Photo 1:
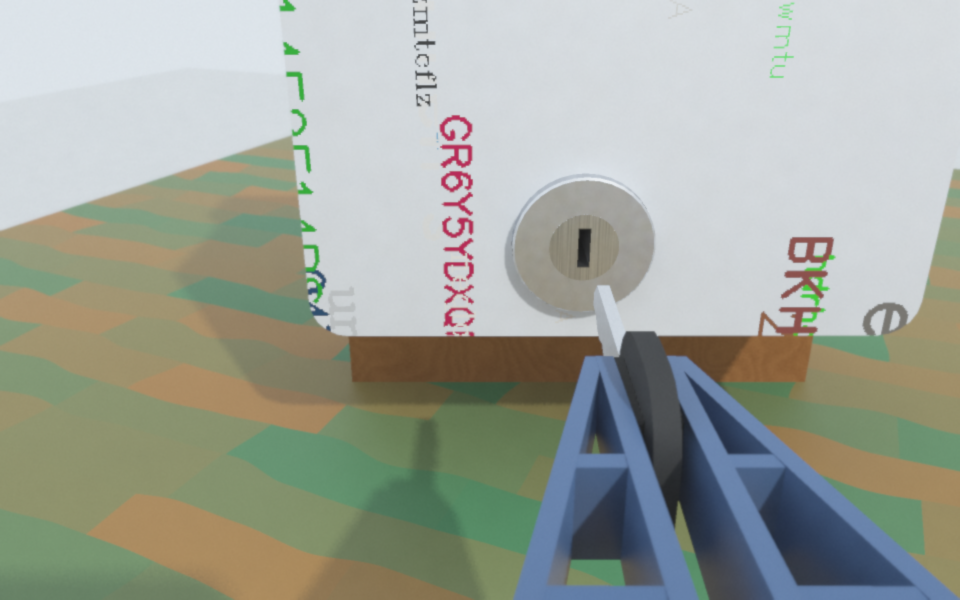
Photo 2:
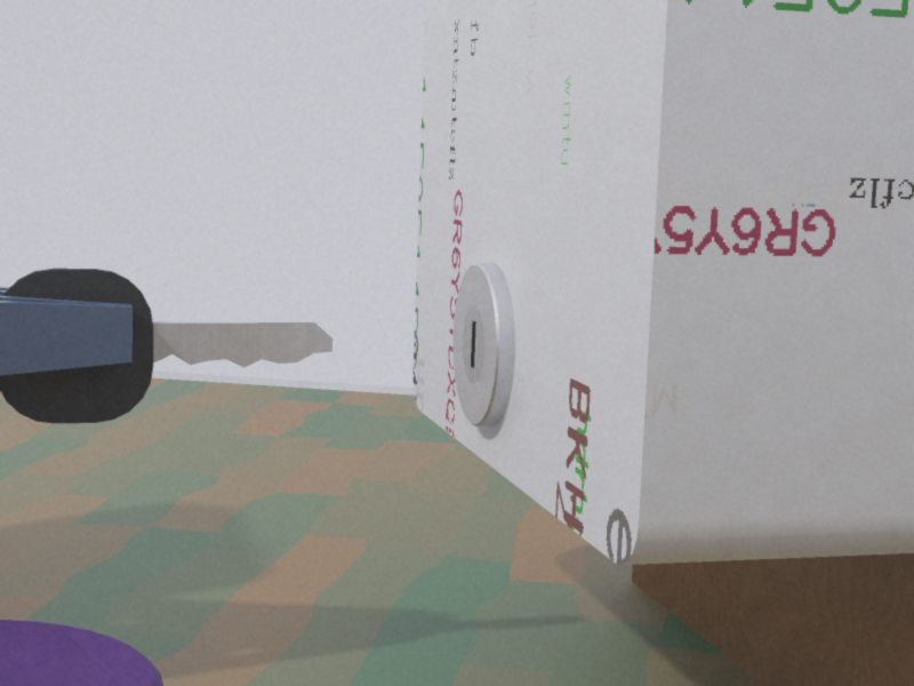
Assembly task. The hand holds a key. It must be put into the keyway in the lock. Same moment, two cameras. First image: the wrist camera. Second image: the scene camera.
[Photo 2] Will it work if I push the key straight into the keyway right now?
Yes. It's lined up and straight, so push it straight in.
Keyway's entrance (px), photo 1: (584, 248)
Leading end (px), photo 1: (599, 298)
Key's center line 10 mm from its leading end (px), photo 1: (607, 325)
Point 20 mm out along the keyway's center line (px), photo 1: (596, 289)
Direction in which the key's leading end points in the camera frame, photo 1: [0.01, -0.41, 0.91]
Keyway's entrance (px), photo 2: (473, 344)
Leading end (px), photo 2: (331, 344)
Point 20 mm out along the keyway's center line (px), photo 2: (357, 344)
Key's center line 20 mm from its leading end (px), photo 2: (209, 345)
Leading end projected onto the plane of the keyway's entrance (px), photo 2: (473, 344)
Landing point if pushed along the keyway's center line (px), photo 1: (583, 247)

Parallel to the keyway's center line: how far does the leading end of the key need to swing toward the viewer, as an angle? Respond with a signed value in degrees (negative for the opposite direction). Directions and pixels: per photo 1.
0

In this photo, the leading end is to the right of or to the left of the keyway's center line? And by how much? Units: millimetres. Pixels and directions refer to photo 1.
0.1 mm left
